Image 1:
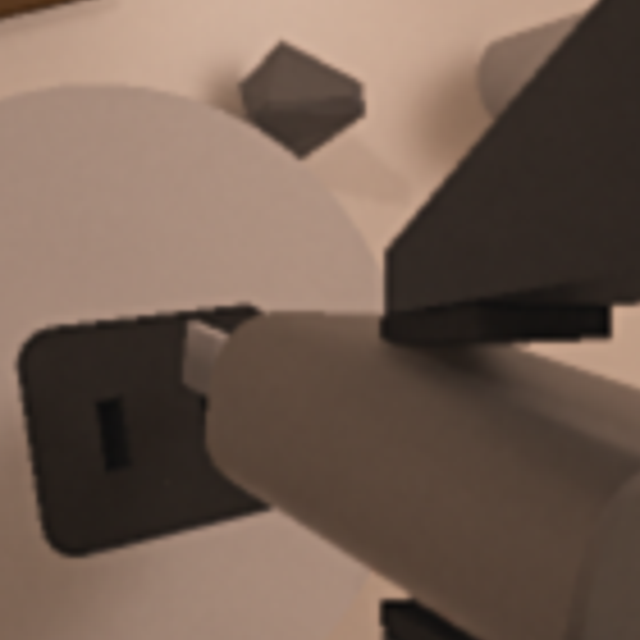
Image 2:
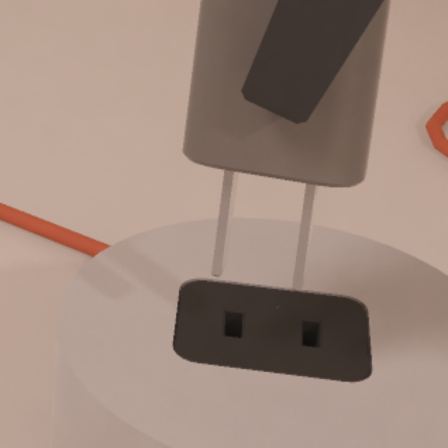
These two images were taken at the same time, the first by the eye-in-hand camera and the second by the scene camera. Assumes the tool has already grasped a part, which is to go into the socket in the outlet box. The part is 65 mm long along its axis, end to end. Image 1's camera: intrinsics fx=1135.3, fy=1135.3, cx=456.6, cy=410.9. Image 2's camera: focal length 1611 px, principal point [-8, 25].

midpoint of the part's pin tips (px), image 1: [243, 352]
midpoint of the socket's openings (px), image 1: [167, 425]
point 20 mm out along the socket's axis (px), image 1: [253, 433]
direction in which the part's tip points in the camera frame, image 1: [-0.63, -0.26, 0.73]
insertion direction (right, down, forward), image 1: [-0.64, -0.03, 0.77]
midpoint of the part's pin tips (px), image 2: [258, 278]
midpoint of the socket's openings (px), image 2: [272, 327]
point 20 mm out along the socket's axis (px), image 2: [284, 223]
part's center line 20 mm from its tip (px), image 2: [274, 157]
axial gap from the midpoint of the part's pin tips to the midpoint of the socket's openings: 14 mm
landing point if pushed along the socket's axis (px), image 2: [250, 352]
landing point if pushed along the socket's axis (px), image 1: [185, 353]
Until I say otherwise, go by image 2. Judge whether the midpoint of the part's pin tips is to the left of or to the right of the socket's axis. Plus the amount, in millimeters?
left, 3 mm
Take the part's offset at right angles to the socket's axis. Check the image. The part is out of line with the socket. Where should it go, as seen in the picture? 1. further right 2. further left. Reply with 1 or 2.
1
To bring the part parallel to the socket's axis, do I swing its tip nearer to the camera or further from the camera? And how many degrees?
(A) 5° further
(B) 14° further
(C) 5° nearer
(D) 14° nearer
B
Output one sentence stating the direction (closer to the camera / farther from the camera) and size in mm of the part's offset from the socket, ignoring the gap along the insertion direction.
The part is 8 mm closer to the camera.
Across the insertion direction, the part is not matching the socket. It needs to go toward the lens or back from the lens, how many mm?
Back from the lens, 8 mm.
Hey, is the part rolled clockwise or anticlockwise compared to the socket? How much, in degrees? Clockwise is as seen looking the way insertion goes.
clockwise, 8°
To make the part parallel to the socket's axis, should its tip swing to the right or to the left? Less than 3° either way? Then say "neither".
neither
